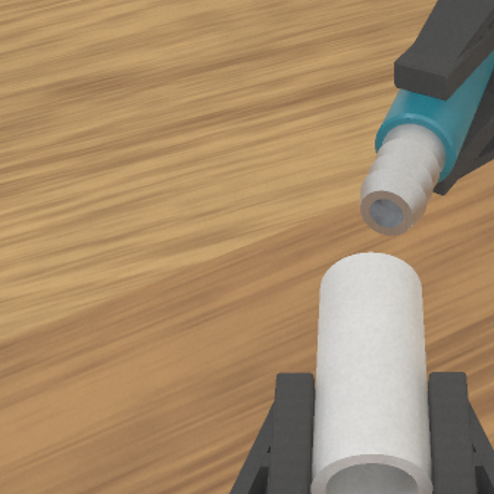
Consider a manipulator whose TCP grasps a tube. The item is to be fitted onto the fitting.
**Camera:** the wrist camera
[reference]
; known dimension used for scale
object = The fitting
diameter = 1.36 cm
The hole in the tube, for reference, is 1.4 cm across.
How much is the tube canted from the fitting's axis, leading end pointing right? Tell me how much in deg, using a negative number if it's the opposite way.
-16

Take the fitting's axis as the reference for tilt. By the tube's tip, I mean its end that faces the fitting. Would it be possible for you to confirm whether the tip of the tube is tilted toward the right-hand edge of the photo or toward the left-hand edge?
It is tilted toward the left-hand edge.

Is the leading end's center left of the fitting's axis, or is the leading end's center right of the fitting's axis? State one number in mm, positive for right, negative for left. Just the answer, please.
3.2

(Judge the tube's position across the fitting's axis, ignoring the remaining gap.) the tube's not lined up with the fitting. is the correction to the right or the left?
to the left

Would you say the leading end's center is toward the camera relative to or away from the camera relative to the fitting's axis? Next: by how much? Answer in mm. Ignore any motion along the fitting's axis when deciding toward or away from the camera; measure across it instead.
away, 0.3 mm

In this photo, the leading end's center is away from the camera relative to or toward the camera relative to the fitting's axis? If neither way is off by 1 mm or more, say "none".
none

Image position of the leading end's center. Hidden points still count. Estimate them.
x=370, y=290

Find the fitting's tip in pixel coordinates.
x=386, y=213

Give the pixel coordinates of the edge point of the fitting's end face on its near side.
x=395, y=193

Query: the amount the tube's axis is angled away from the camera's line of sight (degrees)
43°

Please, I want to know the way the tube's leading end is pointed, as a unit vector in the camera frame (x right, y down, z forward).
[0.00, -0.77, 0.63]

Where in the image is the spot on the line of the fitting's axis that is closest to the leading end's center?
x=355, y=282

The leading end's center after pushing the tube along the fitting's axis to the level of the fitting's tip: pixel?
x=401, y=221
